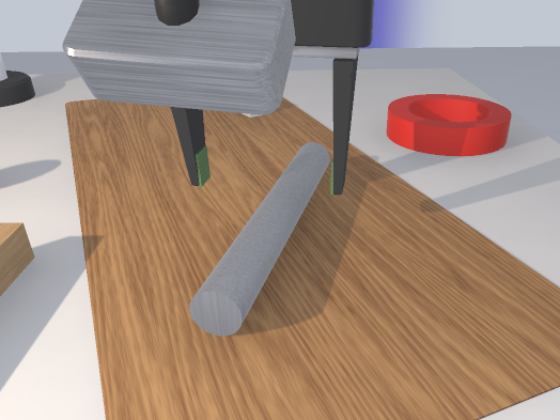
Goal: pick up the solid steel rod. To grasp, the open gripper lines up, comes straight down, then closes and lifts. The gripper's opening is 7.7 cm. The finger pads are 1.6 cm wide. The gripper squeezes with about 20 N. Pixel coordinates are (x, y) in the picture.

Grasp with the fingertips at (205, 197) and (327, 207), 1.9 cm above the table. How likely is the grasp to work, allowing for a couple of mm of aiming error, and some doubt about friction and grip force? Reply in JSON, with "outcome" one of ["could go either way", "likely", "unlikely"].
{"outcome": "could go either way"}
